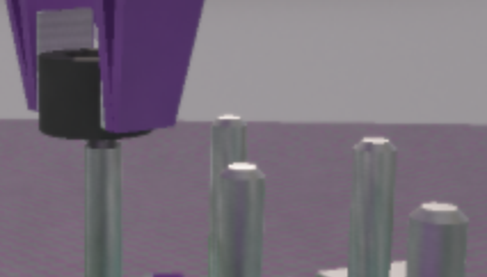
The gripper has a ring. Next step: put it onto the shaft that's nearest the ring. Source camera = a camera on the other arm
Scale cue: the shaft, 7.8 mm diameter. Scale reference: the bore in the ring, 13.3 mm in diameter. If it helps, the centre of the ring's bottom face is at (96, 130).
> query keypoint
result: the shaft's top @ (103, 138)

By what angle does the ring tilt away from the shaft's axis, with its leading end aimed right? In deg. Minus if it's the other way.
0
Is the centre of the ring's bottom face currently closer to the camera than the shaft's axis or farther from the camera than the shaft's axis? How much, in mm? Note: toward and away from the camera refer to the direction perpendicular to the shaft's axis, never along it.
Hard to tell from this view: somewhere between 9.0 mm closer and 2.0 mm farther. I'd look again from closer, or from another side.
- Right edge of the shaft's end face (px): (114, 138)
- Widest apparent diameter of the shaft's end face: 23 px
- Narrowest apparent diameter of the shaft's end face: 4 px
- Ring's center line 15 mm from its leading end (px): (95, 56)
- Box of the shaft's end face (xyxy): [91, 136, 114, 140]
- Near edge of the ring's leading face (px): (95, 140)
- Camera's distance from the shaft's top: 21.6 cm
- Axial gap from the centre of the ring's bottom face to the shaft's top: 1.9 mm
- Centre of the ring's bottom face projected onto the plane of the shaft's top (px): (96, 139)
